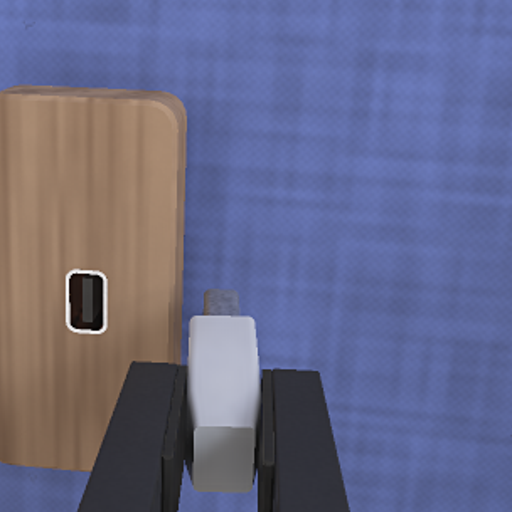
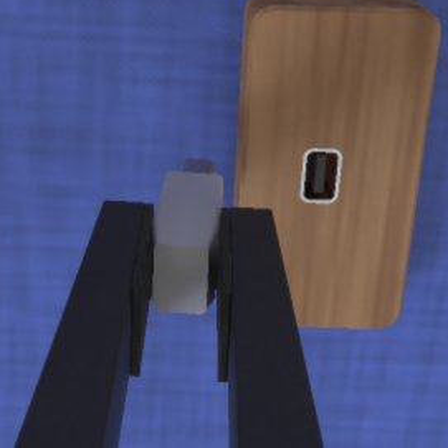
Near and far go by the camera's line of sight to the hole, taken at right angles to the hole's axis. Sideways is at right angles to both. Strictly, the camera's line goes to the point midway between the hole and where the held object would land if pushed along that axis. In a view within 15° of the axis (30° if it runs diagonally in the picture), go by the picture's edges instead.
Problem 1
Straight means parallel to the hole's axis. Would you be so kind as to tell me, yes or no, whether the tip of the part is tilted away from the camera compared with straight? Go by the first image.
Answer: No

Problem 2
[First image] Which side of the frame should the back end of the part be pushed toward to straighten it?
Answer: Left

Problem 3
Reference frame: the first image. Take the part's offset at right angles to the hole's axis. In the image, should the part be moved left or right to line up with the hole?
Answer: Left
